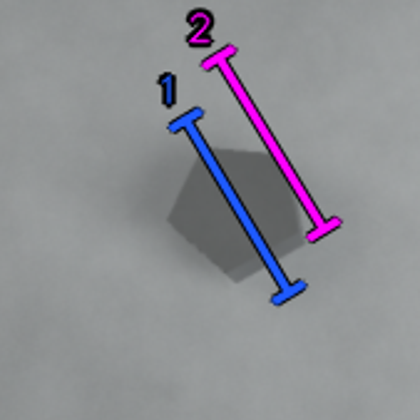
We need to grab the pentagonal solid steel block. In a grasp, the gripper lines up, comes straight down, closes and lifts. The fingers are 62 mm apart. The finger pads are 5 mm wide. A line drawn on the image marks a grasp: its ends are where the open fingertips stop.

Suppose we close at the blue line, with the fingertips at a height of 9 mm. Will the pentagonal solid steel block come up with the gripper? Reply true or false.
true
